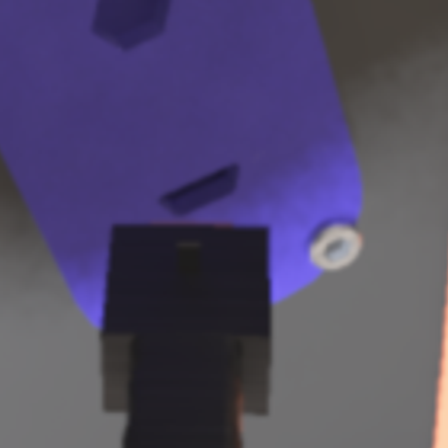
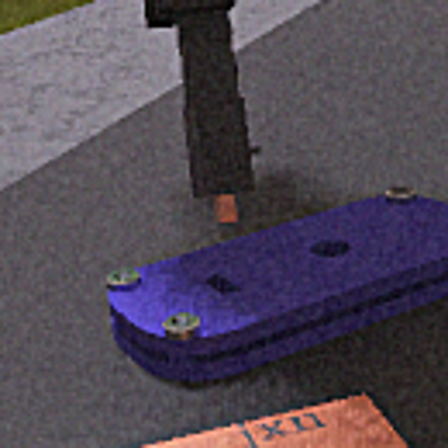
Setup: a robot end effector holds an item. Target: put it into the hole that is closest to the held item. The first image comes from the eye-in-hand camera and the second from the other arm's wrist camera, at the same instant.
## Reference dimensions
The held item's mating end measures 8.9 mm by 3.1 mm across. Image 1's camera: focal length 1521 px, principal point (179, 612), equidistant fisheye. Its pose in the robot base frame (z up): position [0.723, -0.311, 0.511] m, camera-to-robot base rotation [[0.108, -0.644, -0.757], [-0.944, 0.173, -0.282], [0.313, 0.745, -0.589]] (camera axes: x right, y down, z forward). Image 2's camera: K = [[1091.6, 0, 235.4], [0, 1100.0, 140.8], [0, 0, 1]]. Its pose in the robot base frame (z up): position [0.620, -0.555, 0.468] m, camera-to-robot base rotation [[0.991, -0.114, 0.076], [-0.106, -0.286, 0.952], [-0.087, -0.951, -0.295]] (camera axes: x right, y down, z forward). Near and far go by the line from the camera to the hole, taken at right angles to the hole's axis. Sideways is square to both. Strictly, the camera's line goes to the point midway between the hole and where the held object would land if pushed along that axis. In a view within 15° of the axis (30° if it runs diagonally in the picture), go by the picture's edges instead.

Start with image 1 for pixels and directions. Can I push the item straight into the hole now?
Not yet. Swing the item's rear end 17° right and 11° to the far side, pivoting on its tip. Roll it 18° counterclockwise, as seen from its rear end. Shift the item 3.1 mm right and 4.5 mm to the far side. Then push it straight in.
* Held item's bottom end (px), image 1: (191, 234)
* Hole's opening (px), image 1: (201, 192)
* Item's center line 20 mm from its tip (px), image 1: (186, 357)
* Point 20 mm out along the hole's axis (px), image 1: (266, 303)
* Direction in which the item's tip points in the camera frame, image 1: [0.03, -0.76, 0.65]
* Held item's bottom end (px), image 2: (225, 221)
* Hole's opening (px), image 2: (221, 284)
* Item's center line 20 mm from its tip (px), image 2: (213, 116)
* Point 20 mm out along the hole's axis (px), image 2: (211, 183)
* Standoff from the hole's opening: 10.4 mm
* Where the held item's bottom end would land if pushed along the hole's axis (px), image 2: (230, 272)
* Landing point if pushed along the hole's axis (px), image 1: (160, 179)
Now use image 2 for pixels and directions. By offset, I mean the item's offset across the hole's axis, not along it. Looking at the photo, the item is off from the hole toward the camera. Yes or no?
No
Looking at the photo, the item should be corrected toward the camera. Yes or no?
Yes
